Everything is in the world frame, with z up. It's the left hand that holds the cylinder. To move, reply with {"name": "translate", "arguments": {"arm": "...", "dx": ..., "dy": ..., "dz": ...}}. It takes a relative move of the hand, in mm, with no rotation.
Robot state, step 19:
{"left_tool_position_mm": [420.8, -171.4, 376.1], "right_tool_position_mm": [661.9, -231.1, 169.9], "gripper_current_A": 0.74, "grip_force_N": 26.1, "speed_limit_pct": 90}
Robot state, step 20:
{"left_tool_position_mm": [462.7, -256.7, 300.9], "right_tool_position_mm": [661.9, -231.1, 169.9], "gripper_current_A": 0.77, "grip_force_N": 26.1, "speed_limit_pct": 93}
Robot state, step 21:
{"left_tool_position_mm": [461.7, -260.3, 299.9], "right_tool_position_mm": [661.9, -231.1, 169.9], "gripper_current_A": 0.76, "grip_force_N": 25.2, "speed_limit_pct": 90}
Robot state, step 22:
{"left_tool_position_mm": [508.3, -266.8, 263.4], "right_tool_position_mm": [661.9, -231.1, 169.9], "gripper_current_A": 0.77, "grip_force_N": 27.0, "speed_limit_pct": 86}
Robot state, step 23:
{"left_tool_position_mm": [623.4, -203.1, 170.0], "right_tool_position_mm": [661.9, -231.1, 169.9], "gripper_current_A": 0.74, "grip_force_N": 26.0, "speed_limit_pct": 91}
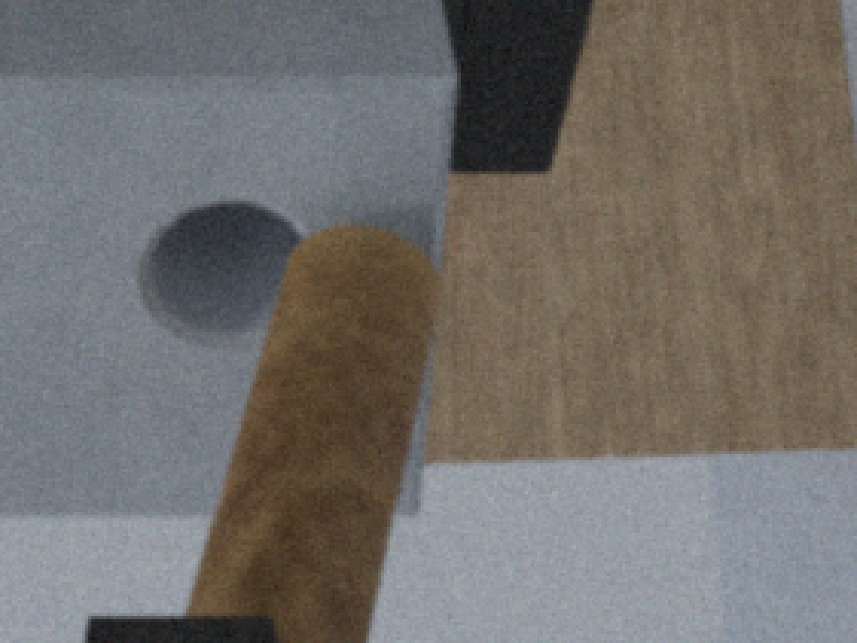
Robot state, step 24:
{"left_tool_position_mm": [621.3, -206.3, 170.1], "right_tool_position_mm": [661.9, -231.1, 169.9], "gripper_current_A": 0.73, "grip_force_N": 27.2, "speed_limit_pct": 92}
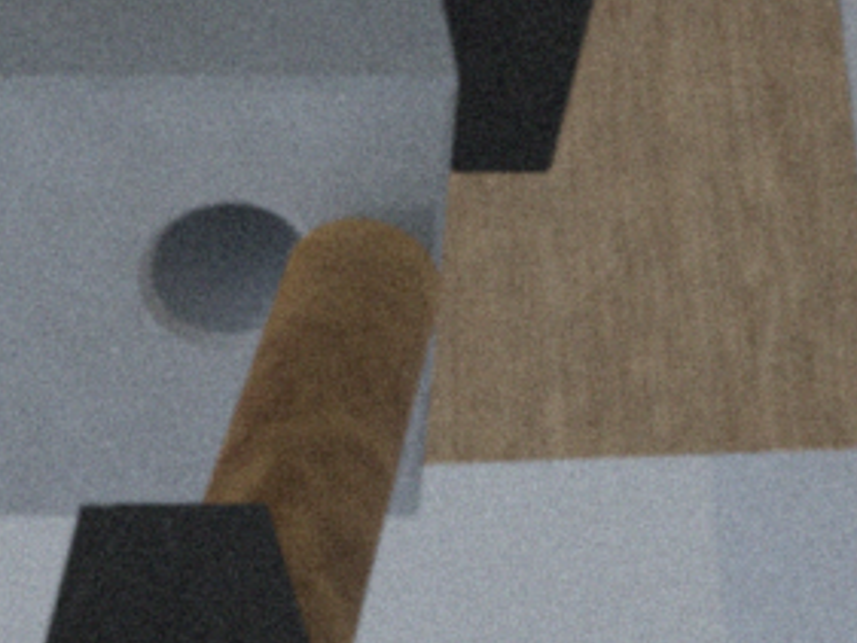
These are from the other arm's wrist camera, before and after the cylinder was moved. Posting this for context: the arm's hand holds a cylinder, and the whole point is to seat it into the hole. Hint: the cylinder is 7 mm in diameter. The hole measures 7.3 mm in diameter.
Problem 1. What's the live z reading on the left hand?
170.1 mm
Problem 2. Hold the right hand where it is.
{"name": "translate", "arguments": {"arm": "right", "dx": 0.0, "dy": 0.0, "dz": 0.0}}
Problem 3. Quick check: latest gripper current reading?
0.73 A
